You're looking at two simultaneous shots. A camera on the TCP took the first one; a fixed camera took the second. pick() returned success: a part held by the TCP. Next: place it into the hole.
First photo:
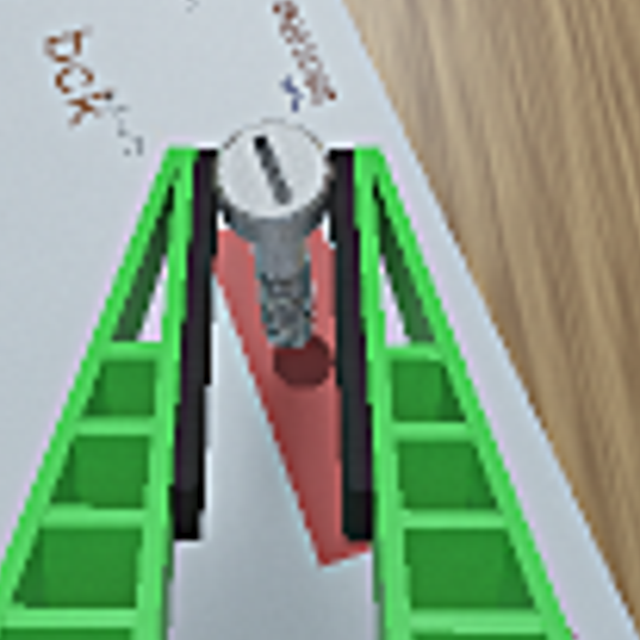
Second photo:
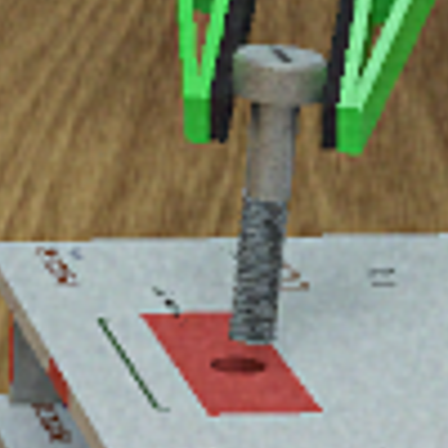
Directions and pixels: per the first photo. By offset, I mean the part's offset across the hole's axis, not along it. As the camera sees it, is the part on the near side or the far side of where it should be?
the far side

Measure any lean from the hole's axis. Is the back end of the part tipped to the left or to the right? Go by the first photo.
left

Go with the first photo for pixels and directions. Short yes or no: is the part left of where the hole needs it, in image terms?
Yes
